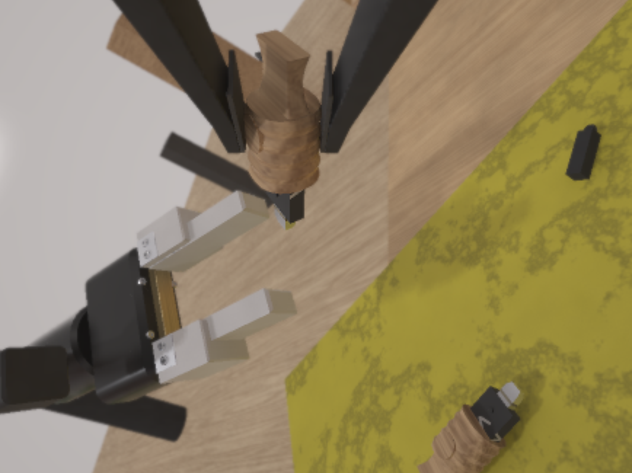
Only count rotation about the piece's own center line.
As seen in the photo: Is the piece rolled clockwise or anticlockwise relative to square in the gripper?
Anticlockwise
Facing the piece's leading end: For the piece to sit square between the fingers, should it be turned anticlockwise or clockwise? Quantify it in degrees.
29 degrees anticlockwise
